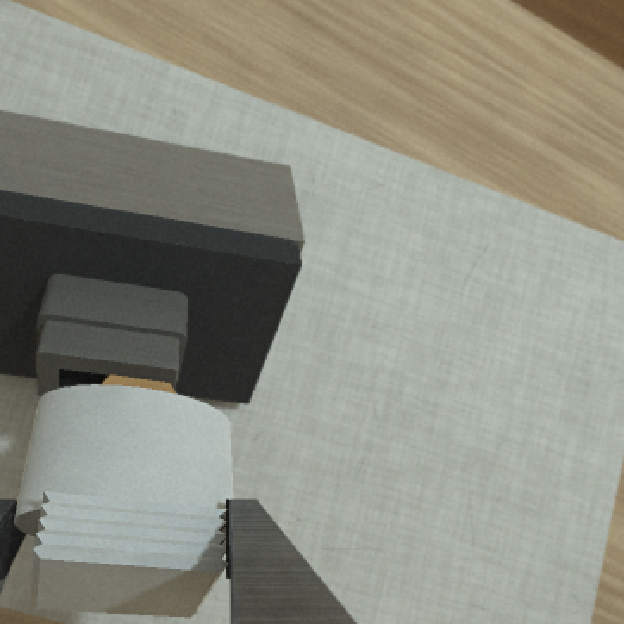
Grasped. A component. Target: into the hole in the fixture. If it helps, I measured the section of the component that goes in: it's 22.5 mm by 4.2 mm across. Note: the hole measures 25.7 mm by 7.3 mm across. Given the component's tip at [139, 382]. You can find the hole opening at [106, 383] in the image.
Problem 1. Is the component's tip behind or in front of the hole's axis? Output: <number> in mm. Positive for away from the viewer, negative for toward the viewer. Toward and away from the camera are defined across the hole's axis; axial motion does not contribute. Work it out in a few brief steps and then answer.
Tip at [139, 382], hole at [106, 383]
Gap along the axis ≈ 1.2 mm
Pushed straight in, it lands at [139, 379]
Its miss has a component of 8.5 px toward the viewer
Scale that way ≈ 2.42 px/mm
Offset = 8.5 / 2.42 = 3.5 mm
=> -3.5
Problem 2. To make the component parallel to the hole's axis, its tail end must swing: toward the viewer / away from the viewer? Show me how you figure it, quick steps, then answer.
If it were straight, the component would be seen about 48° from end-on
It's seen about 50° from end-on
Its tail end leans 50 - 48 = 2° away from the viewer, so its tip points toward the viewer
=> toward
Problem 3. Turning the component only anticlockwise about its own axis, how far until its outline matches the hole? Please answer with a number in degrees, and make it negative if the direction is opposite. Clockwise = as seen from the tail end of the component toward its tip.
3
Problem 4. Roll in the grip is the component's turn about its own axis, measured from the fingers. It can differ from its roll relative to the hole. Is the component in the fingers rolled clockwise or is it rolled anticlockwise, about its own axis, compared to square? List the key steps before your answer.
Across its tip, its midline runs from [109, 378] to [168, 386]
Square in the fingers, that would run from [109, 383] to [169, 381]
So it's rolled about 15° clockwise
=> clockwise
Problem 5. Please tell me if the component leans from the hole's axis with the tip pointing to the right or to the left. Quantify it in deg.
1° left
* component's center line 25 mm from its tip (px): [133, 460]
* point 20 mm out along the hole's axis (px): [97, 442]
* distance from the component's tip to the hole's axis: 9.4 mm
